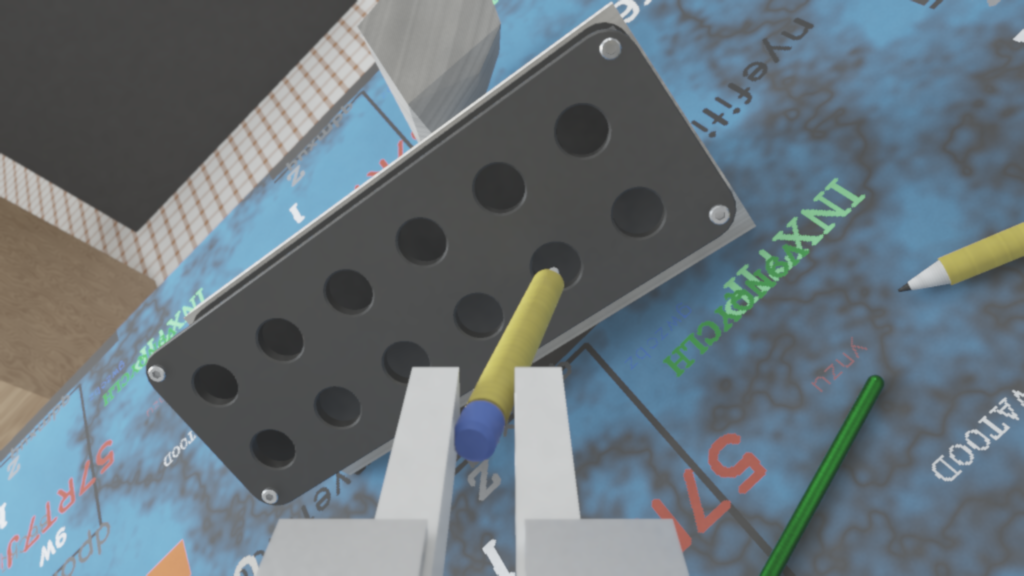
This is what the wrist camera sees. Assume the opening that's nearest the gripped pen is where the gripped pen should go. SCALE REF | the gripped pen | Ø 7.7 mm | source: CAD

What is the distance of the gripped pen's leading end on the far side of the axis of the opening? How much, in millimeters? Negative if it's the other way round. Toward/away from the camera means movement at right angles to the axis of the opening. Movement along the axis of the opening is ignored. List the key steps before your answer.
Leading end at (556, 267), opening at (556, 266)
Gap along the axis ≈ 3.3 mm
Pushed straight in, it lands at (556, 263)
Its miss has a component of 3.1 px towards the camera
Scale that way ≈ 3.59 px/mm
Offset = 3.1 / 3.59 = 0.9 mm
So: -0.9
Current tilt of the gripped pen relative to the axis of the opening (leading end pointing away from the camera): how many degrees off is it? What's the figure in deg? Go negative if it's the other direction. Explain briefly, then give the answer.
Leading end at (556, 267)
50 mm back along its center line: (517, 349)
If it were straight, that would be at (549, 350)
The difference has a component of 2.7 px away from the camera
At about 4.47 px/mm, that's 2.7 / 4.47 = 0.6 mm
Its tail end leans asin(0.6 / 50) = 1° that way, so its leading end points towards the camera
So: -1
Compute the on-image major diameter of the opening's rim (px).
50 px
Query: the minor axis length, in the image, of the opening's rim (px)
47 px
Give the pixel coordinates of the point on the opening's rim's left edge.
(531, 265)
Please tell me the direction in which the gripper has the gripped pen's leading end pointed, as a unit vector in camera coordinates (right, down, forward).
[0.21, -0.35, 0.91]
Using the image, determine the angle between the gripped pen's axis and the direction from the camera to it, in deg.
22 deg
